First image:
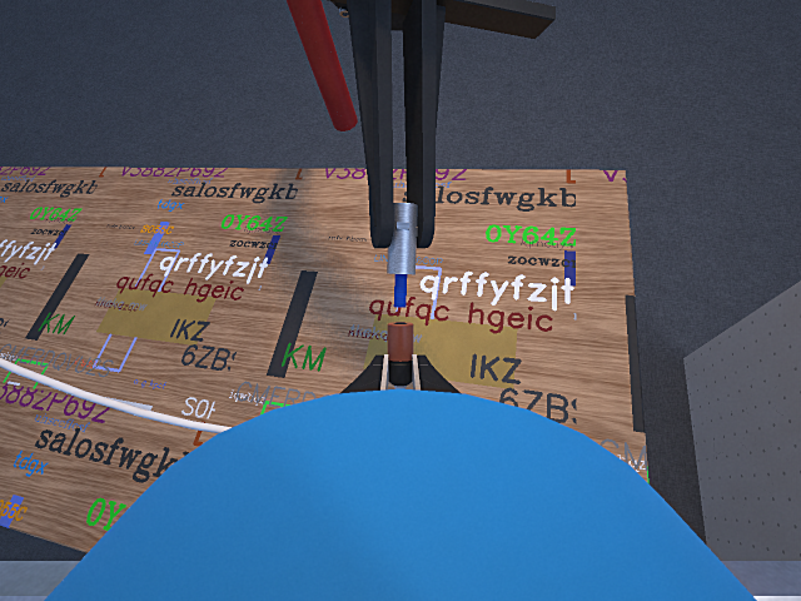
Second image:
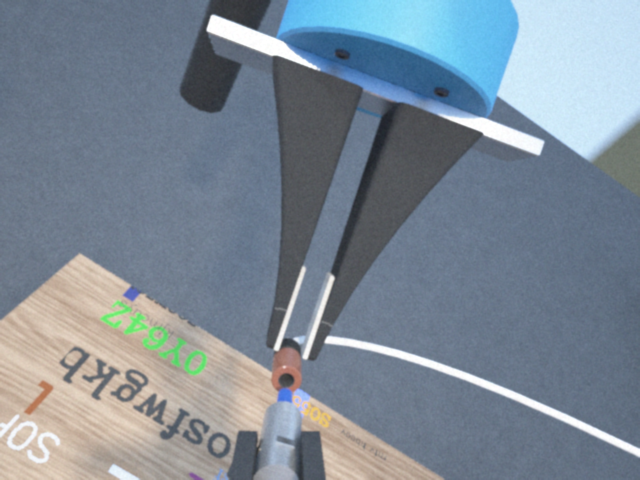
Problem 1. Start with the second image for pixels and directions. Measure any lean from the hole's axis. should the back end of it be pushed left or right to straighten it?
right

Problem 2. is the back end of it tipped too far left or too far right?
left

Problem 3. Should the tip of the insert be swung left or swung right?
It should be swung left.

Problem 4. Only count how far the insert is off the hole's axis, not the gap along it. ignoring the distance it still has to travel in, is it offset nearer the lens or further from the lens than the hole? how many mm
further from the lens, 1 mm

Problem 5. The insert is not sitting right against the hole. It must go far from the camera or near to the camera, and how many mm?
Near to the camera, by 1 mm.
